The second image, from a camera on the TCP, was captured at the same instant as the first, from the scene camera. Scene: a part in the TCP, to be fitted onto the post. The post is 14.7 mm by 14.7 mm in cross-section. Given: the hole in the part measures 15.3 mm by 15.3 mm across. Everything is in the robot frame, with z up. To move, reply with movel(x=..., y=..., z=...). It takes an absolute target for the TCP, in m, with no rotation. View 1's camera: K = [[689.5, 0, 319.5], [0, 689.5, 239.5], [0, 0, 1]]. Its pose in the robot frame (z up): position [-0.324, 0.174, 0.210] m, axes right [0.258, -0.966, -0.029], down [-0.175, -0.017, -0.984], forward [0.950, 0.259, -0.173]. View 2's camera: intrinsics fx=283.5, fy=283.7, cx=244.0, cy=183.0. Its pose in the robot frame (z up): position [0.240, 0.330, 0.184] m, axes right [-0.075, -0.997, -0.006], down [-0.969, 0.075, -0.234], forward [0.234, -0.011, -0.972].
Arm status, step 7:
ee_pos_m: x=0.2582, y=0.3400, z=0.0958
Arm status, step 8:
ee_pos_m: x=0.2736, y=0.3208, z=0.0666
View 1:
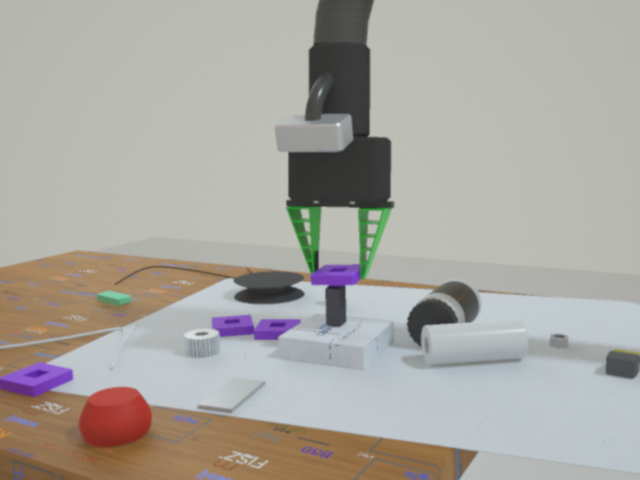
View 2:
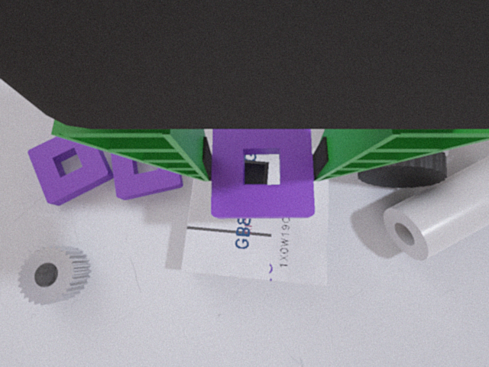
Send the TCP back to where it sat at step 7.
movel(x=0.2582, y=0.3400, z=0.0958)
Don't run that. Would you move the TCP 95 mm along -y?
movel(x=0.2736, y=0.2258, z=0.0666)
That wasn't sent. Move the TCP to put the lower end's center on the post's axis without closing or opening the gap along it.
movel(x=0.2741, y=0.3248, z=0.0666)
